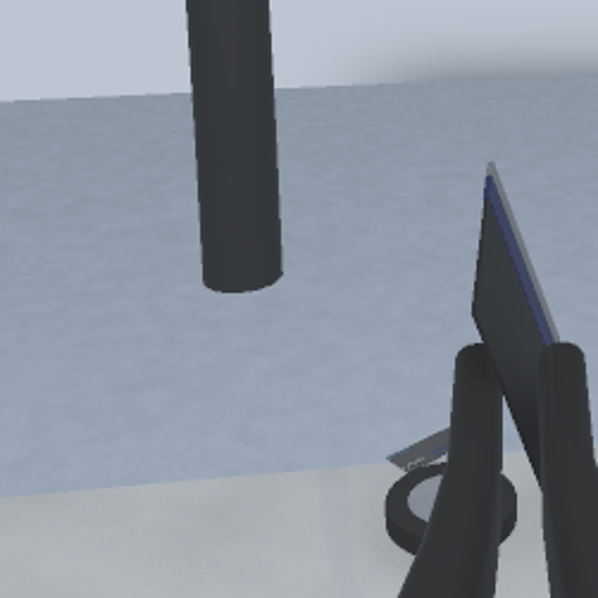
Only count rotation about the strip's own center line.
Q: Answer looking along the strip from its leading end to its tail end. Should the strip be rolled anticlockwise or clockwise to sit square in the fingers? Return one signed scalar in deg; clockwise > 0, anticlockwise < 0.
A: -18

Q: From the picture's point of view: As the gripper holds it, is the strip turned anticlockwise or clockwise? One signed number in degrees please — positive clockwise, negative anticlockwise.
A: -18

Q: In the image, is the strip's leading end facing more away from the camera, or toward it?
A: away

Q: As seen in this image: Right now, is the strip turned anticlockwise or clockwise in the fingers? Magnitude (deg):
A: anticlockwise, 18°

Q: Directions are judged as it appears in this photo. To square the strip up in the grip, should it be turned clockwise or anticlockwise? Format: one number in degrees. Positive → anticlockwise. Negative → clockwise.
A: -18
